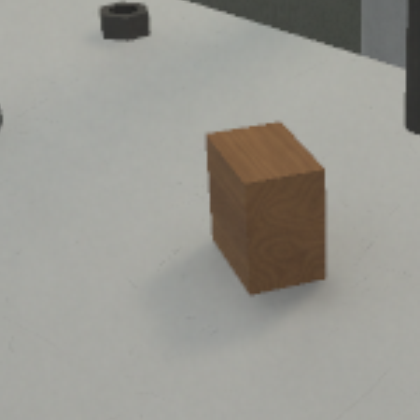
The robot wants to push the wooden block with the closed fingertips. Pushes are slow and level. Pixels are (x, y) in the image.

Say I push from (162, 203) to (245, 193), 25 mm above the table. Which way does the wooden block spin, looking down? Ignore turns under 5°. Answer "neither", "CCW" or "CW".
CW
